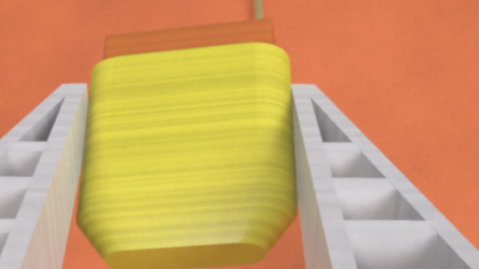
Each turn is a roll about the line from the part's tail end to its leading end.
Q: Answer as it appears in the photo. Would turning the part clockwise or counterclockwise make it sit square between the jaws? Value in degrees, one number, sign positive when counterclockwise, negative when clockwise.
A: -10
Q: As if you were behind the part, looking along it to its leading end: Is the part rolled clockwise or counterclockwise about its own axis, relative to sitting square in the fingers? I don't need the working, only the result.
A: Counterclockwise
